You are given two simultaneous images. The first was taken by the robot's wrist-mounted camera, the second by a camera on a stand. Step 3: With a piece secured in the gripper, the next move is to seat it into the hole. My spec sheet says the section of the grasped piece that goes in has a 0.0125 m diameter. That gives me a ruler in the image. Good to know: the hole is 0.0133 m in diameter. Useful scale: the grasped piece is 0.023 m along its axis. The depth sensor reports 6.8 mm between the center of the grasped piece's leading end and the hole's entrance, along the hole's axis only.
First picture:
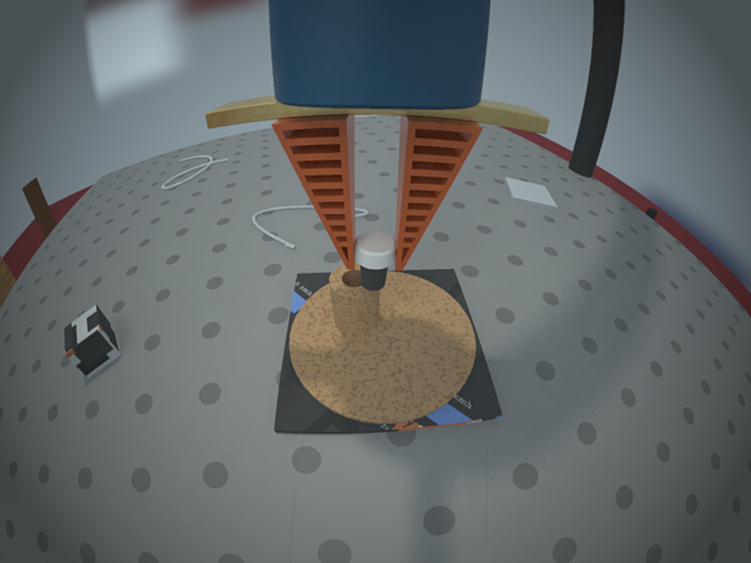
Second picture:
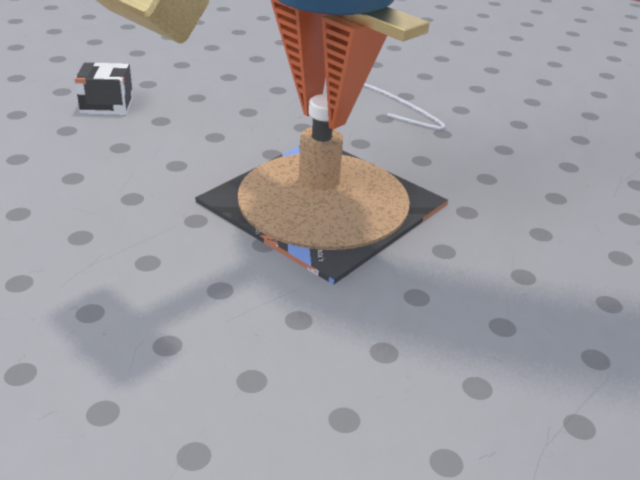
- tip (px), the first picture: x=372, y=282
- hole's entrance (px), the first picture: x=354, y=278
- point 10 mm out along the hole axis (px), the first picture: x=353, y=262
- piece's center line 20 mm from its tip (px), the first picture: x=375, y=247
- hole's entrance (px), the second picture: x=321, y=136
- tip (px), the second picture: x=321, y=136
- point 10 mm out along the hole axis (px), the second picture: x=322, y=121
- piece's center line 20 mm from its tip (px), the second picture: x=324, y=106
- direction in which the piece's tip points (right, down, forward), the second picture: [-0.08, 0.78, 0.61]
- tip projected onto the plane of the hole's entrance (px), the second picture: x=321, y=146
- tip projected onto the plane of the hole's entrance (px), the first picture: x=372, y=292
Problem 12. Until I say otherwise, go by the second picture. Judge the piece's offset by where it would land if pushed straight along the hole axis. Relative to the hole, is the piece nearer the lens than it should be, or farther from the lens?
Nearer
